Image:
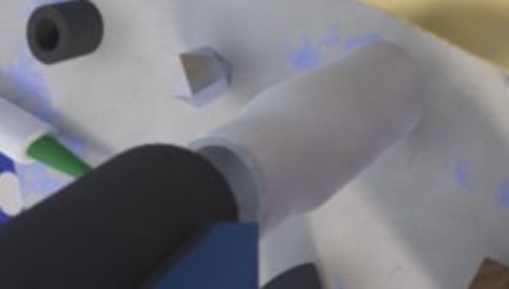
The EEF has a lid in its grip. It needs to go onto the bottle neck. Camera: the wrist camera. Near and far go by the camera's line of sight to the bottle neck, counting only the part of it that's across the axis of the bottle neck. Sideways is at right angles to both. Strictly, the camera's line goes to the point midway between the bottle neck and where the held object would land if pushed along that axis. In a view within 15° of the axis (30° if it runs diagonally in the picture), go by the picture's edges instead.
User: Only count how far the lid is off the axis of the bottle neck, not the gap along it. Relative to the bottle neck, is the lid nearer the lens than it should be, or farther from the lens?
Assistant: Nearer

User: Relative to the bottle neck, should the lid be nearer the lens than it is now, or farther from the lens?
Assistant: Farther

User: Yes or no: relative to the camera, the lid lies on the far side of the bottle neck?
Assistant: No

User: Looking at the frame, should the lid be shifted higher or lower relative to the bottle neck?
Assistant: Lower

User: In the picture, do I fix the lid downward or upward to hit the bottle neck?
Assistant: Fix it downward in the picture.

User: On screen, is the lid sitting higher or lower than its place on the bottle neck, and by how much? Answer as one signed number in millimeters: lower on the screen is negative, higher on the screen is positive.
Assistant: +1.3 mm

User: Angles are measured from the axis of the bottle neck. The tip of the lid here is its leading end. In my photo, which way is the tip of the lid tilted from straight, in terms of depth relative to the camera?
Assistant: Away from the camera

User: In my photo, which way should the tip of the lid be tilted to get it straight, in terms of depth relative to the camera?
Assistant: Toward the camera

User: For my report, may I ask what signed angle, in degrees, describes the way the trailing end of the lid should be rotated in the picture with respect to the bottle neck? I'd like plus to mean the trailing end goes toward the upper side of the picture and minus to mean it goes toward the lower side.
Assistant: +8°

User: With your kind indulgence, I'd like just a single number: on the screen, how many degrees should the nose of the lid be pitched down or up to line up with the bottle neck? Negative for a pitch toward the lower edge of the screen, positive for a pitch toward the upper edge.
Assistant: -8°
